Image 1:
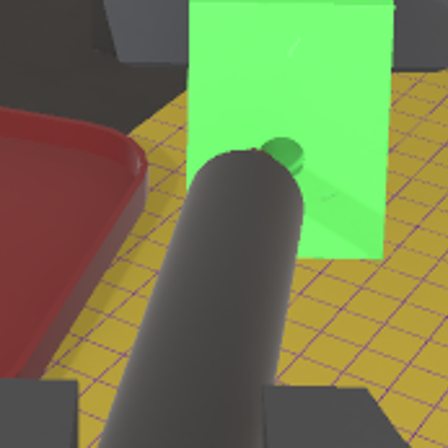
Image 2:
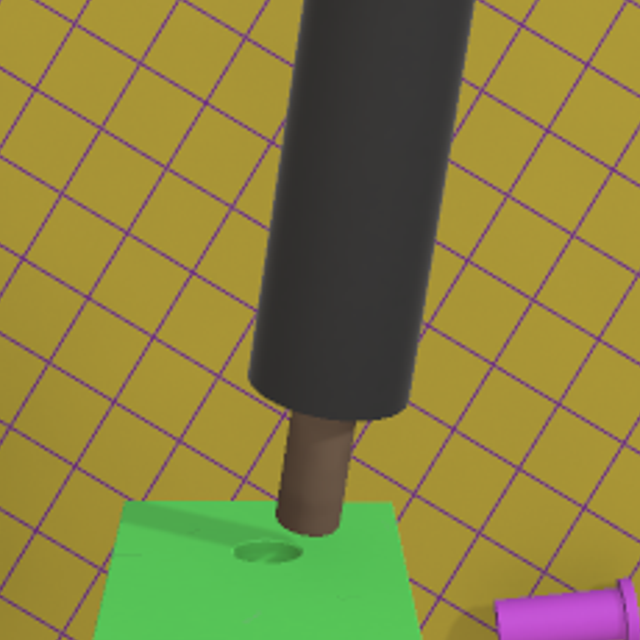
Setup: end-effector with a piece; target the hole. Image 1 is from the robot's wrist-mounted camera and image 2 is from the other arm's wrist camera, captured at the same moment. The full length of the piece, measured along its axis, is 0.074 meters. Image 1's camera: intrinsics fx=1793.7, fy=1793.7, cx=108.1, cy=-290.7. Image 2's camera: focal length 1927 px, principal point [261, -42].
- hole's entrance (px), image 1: [281, 159]
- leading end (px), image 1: [255, 169]
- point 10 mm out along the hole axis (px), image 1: [287, 216]
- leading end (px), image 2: [307, 521]
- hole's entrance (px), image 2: [267, 551]
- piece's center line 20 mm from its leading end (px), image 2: [353, 225]
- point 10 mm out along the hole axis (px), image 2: [268, 396]
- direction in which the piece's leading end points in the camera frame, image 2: [-0.14, 0.97, 0.18]
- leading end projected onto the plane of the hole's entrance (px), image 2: [306, 551]
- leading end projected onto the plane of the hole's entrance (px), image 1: [254, 158]
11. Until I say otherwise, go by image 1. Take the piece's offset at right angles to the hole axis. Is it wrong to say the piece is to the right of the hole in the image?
Yes
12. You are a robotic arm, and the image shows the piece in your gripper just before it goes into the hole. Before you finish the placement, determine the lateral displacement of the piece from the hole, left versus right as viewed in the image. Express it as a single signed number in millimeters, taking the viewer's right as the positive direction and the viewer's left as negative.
-2.5 mm
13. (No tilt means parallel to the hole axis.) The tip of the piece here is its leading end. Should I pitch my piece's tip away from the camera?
No.
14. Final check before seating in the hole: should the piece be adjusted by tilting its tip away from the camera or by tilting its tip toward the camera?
It should be adjusted by tilting its tip 10° toward the camera.
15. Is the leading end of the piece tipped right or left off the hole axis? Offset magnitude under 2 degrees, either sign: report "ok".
right
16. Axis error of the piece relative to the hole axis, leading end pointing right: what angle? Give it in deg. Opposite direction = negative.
7
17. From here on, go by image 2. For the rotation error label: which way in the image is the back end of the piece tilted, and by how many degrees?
Right, 8°
